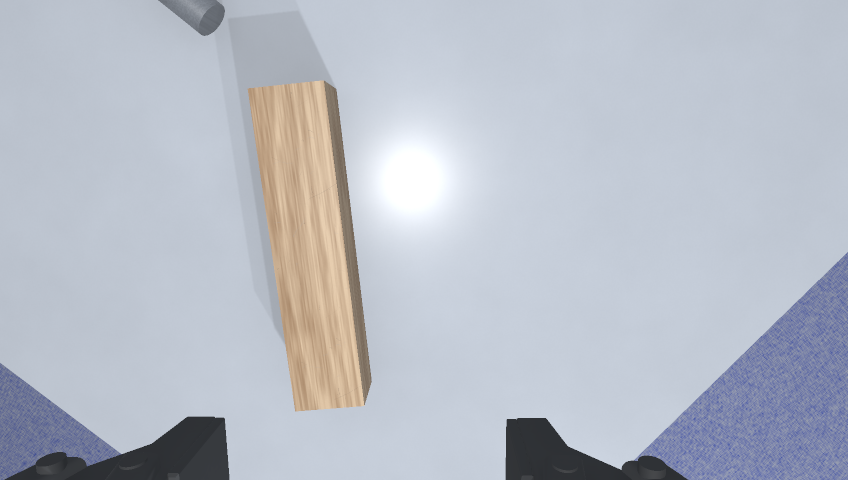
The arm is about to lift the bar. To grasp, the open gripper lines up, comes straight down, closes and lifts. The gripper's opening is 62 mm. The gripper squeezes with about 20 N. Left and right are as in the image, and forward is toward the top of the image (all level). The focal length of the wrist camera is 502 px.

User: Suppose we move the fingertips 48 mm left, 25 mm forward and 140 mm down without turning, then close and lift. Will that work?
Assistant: Yes.

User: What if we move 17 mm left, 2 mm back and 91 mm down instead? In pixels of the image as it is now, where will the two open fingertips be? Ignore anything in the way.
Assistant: (281, 334) and (433, 333)
